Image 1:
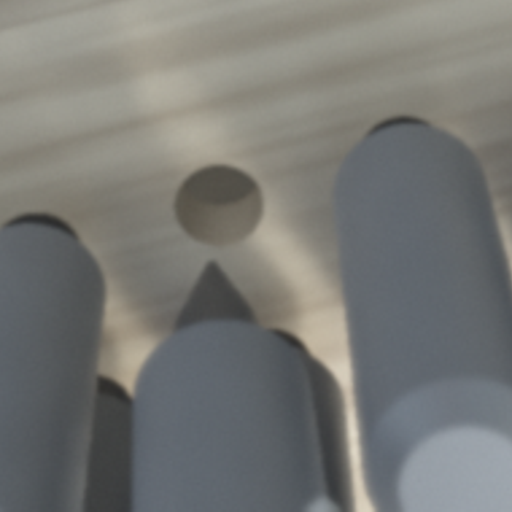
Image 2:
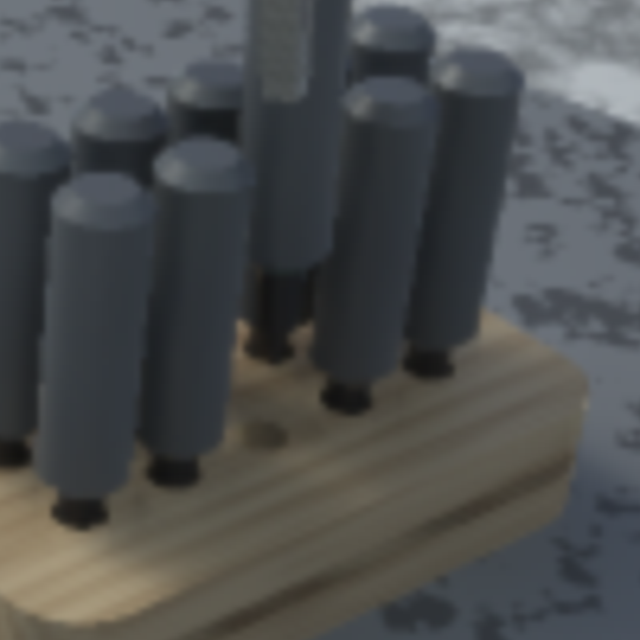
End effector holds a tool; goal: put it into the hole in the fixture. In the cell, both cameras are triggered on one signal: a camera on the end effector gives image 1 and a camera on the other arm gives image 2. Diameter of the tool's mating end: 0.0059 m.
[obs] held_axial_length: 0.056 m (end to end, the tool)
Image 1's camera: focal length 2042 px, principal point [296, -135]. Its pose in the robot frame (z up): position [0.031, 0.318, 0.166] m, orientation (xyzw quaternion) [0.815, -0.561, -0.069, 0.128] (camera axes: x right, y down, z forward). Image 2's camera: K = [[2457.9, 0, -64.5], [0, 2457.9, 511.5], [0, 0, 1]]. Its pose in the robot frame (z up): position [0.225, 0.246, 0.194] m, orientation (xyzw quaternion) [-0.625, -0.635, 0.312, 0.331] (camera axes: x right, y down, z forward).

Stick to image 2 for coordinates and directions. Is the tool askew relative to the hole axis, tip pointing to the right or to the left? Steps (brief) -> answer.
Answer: Tip at [276, 365]
30 mm back along its center line: [289, 150]
If it were straight, that would be at [304, 152]
The difference has a component of 14.8 px to the left
At about 8.48 px/mm, that's 14.8 / 8.48 = 1.7 mm
Its rear end leans asin(1.7 / 30) = 3° that way, so its tip points to the right
Answer: right
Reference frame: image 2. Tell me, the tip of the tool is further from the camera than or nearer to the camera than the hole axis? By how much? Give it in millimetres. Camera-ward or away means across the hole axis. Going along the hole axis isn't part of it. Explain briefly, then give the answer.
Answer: Image 2: tip at [276, 365], hole at [261, 436]
Image 1: tip at [211, 265], hole at [219, 205]
Let g be the gap along the axis, d the offset away from image 2's camera, and s the offset to the right in image 2
s ≈ 0.7 mm
In image 2 it looks 9.0 mm out along the axis: 0.83 g + 0.55 d = 9.0
In image 1 it looks -0.5 mm across the axis (right is positive): -0.5 d - 0.86 s = -0.5
Solving: g = 11.0 mm, d = -0.2 mm
Answer: 0.2 mm nearer
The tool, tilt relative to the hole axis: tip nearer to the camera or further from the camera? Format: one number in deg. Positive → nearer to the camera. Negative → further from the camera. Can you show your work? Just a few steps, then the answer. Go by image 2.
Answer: If it were straight, the tool would be seen about 58° from end-on
It's seen about 59° from end-on
Its rear end leans 59 - 58 = 1° further from the camera, so its tip points nearer to the camera
Answer: 1
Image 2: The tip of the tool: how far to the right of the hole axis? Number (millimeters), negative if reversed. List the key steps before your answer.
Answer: Tip at [276, 365], hole at [261, 436]
Gap along the axis ≈ 10.9 mm
Pushed straight in, it lands at [266, 437]
Its miss has a component of 5.3 px to the right
Scale that way ≈ 7.84 px/mm
Offset = 5.3 / 7.84 = 0.7 mm
Answer: 0.7
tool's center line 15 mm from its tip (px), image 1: [220, 378]
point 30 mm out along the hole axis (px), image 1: [217, 410]
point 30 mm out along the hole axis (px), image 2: [288, 231]
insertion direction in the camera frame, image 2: [-0.03, 0.81, 0.59]
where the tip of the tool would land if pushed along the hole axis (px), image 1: [213, 200]
